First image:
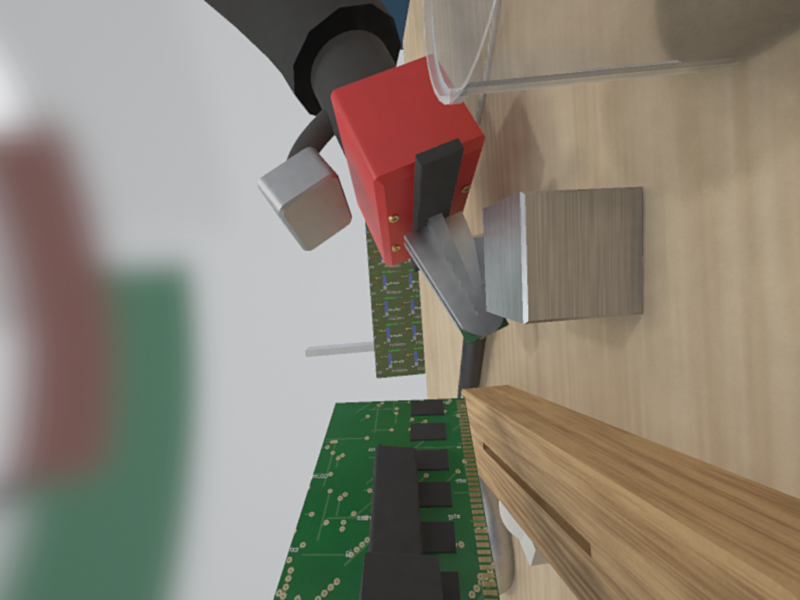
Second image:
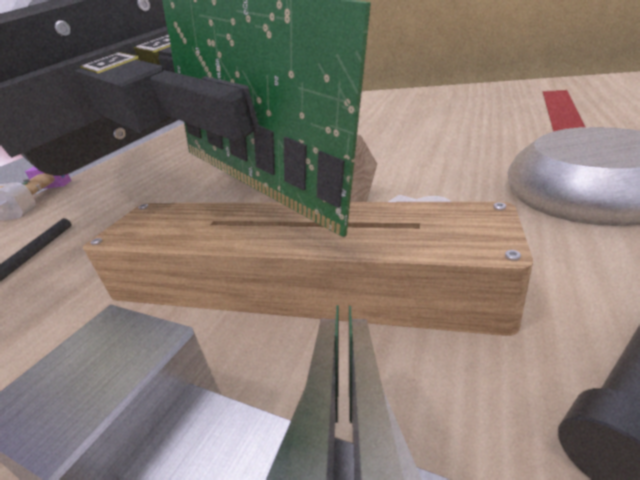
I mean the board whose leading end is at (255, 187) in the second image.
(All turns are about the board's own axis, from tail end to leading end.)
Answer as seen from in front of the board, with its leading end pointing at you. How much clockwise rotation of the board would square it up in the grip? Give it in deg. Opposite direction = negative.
1
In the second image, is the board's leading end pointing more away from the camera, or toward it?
away
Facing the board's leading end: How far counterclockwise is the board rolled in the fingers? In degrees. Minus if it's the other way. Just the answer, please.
1
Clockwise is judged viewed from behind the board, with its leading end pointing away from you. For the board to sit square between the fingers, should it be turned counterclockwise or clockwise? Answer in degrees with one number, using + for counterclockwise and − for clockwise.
1
